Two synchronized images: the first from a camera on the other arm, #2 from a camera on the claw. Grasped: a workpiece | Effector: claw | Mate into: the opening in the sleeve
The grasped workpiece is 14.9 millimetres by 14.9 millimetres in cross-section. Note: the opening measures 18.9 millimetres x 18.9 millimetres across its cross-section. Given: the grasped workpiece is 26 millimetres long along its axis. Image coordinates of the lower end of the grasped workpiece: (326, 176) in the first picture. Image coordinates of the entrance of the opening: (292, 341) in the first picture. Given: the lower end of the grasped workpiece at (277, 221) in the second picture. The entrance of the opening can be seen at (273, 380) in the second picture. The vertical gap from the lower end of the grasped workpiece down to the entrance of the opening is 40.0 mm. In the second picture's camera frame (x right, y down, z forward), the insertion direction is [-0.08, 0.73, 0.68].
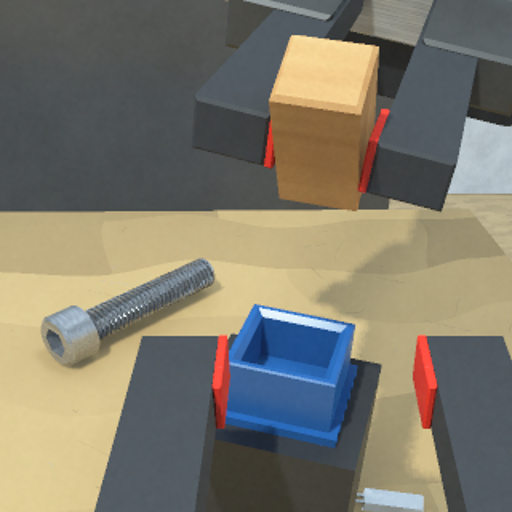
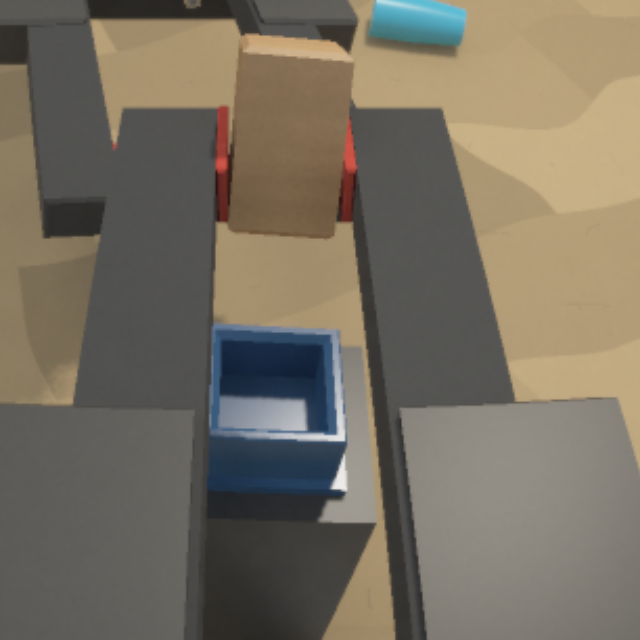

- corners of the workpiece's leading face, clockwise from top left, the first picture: (301, 145), (367, 155), (353, 210), (284, 198)
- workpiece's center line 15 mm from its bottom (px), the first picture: (325, 119)
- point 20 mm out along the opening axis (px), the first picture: (299, 263)
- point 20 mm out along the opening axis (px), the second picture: (286, 310)
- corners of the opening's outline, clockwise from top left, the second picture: (221, 335), (324, 340), (329, 427), (219, 423)
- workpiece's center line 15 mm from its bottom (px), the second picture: (287, 120)
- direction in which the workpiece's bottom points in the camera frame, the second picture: [-0.09, 0.96, 0.25]
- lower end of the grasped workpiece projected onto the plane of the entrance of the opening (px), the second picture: (253, 376)
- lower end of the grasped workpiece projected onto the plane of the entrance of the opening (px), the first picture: (307, 346)
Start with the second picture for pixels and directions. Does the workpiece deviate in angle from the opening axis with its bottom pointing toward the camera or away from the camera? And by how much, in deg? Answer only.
toward, 28°
